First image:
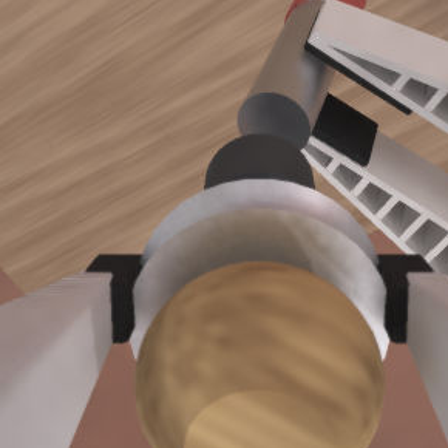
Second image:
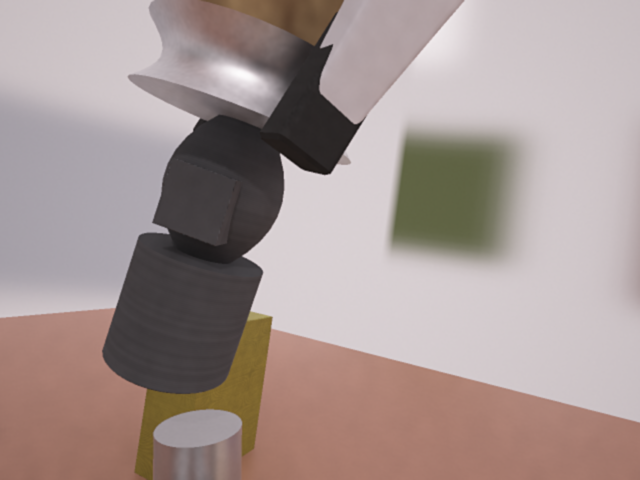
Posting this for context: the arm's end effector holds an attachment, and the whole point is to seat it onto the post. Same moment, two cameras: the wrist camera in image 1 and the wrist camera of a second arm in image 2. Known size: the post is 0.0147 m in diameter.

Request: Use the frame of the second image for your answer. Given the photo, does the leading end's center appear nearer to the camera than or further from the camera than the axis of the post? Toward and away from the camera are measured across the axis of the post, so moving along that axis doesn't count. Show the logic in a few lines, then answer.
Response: The second image: leading end at [168, 360], post at [199, 426]
The first image: leading end at [259, 185], post at [273, 126]
Let g be the gap along the axis, d the offset away from the second image's camera, and s the offset to the right in the second image
s ≈ -5.1 mm
In the second image it looks 10.7 mm out along the axis: 0.92 g + 0.39 d + 0.01 s = 10.7
In the first image it looks 2.2 mm across the axis (right is positive): -0.98 d - 0.17 s = 2.2
Solving: g = 12.3 mm, d = -1.4 mm
=> Nearer
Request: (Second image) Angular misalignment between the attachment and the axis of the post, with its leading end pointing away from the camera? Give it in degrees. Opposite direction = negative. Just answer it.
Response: 12
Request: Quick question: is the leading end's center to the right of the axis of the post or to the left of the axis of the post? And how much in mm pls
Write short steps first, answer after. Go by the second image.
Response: Leading end at [168, 360], post at [199, 426]
Gap along the axis ≈ 12.3 mm
Pushed straight on, it lands at [167, 434]
Its miss has a component of 31.7 px to the left
Scale that way ≈ 6.24 px/mm
Offset = 31.7 / 6.24 = 5.1 mm
=> Left, 5.1 mm
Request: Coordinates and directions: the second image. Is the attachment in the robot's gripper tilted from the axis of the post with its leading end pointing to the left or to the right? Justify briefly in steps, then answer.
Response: Leading end at [168, 360]
50 mm back along its center line: [264, 71]
If it were straight, that would be at [172, 66]
The difference has a component of 88.8 px to the right
At about 6.3 px/mm, that's 88.8 / 6.3 = 14.1 mm
Its rear end leans asin(14.1 / 50) = 16° that way, so its leading end points to the left
=> Left
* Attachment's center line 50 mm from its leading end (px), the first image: [259, 325]
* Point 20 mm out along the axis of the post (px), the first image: [245, 185]
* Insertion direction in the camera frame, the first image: [0.26, -0.64, 0.72]
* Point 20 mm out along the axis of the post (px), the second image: [200, 311]
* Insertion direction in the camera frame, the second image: [0.00, 1.00, -0.03]
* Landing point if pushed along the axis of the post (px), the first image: [275, 149]
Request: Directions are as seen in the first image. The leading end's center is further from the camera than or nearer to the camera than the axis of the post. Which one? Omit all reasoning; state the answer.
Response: Further
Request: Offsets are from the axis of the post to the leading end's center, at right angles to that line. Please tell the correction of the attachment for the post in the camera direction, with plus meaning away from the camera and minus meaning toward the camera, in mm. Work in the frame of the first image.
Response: -4.8 mm
